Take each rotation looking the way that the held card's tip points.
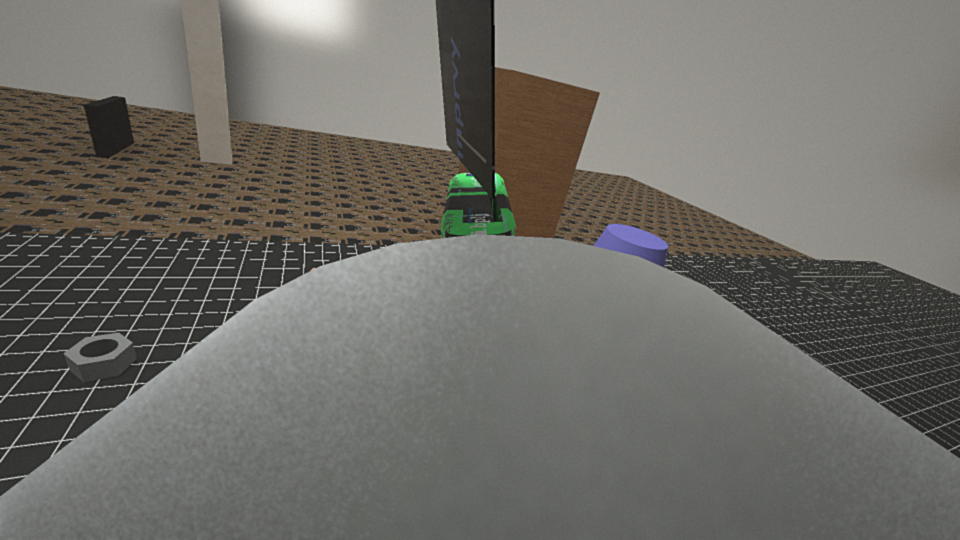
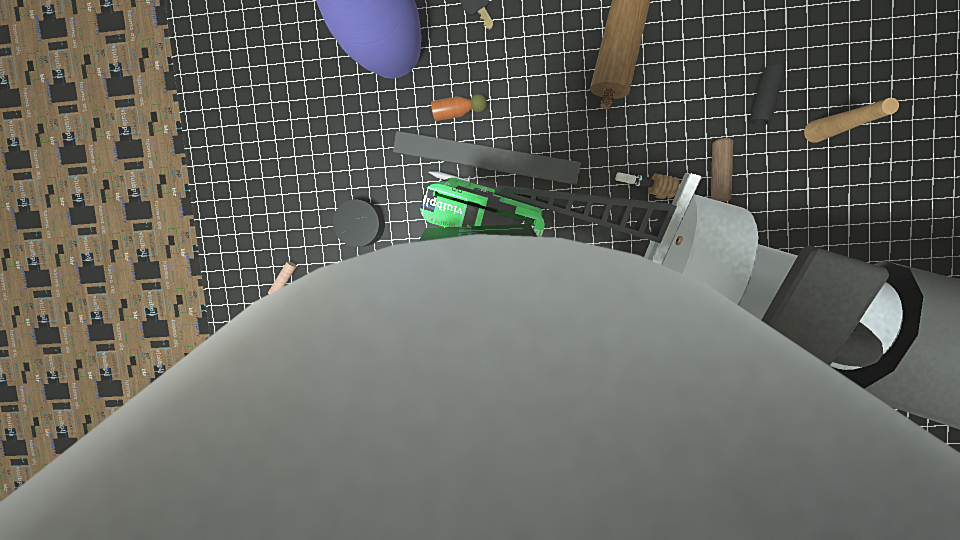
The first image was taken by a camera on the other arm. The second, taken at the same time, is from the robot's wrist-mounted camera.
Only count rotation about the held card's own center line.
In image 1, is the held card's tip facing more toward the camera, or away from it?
Away
